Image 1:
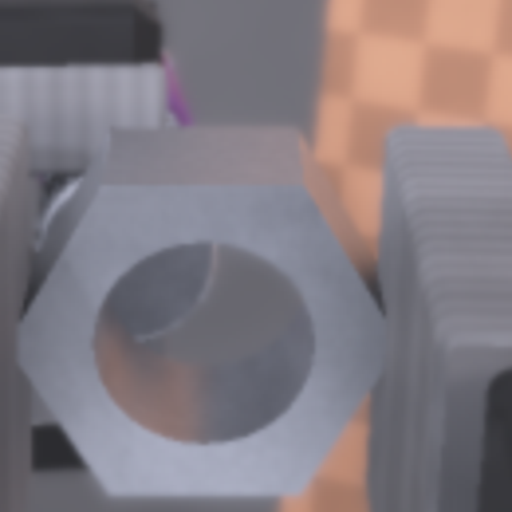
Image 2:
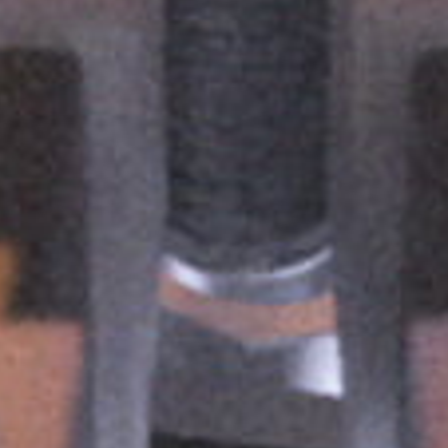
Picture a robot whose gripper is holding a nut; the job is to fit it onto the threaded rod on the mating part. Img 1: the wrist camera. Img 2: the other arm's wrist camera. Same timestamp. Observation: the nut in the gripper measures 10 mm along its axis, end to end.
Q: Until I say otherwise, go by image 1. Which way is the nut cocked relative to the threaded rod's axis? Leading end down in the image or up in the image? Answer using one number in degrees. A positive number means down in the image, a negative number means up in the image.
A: -10
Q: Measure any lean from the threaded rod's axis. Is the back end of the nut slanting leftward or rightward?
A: It slants leftward.
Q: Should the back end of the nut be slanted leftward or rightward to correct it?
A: It should be slanted rightward.
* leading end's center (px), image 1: (205, 273)
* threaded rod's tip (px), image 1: (127, 255)
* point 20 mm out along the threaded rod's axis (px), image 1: (136, 337)
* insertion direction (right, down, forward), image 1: [-0.08, -0.15, 0.99]
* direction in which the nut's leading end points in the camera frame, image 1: [-0.01, -0.32, 0.95]
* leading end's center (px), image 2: (244, 254)
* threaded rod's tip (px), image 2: (247, 230)
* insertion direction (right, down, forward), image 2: [0.01, -0.94, -0.35]
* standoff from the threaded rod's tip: 4.7 mm
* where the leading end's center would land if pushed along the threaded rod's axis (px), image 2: (244, 190)
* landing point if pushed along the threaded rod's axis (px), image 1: (200, 256)
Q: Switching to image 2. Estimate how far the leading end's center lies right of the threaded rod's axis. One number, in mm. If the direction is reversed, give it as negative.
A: -0.2
